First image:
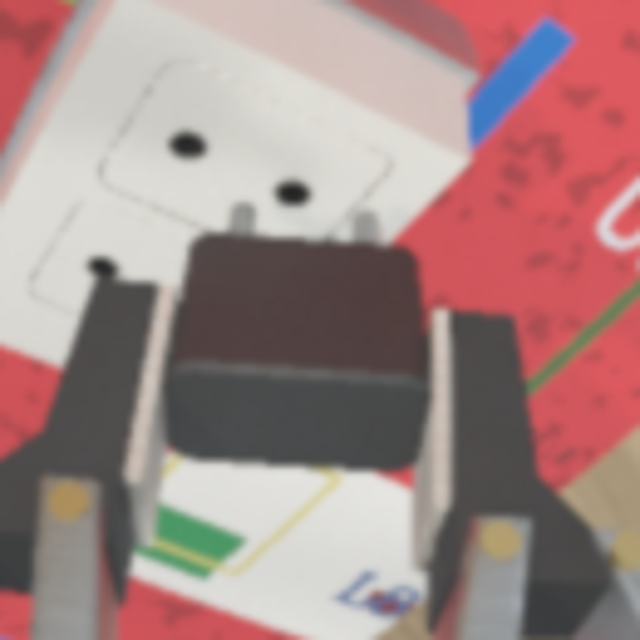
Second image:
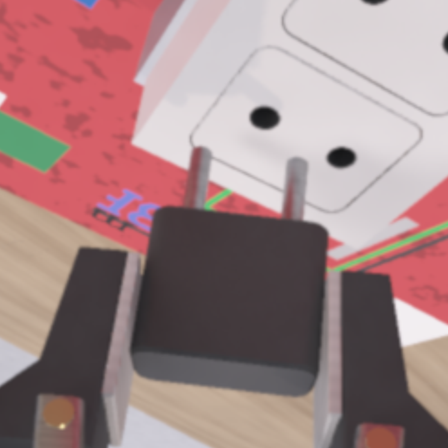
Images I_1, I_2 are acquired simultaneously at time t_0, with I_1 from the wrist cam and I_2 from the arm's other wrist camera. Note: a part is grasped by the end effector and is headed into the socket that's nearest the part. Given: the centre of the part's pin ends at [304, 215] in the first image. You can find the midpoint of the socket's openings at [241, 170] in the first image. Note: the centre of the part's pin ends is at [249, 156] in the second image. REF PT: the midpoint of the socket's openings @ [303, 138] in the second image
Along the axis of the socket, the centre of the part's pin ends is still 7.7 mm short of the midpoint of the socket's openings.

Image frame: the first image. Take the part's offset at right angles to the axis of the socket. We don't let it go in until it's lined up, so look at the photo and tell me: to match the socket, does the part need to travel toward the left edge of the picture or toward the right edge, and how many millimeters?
Toward the left edge, 10.7 mm
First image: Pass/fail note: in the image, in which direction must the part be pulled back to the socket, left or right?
Left
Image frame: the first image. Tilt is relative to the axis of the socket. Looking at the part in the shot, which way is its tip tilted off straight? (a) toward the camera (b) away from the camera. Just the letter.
b
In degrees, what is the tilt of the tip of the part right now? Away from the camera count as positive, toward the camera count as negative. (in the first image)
+12°
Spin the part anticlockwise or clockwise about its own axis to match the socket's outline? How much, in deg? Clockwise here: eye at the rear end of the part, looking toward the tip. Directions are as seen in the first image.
clockwise, 28°
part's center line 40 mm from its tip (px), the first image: [297, 392]
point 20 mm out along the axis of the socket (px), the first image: [227, 263]
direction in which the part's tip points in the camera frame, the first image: [0.03, -0.65, 0.76]
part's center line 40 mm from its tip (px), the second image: [226, 345]
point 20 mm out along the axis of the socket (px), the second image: [300, 211]
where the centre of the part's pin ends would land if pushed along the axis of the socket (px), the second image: [252, 129]
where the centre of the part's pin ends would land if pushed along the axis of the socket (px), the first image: [307, 180]
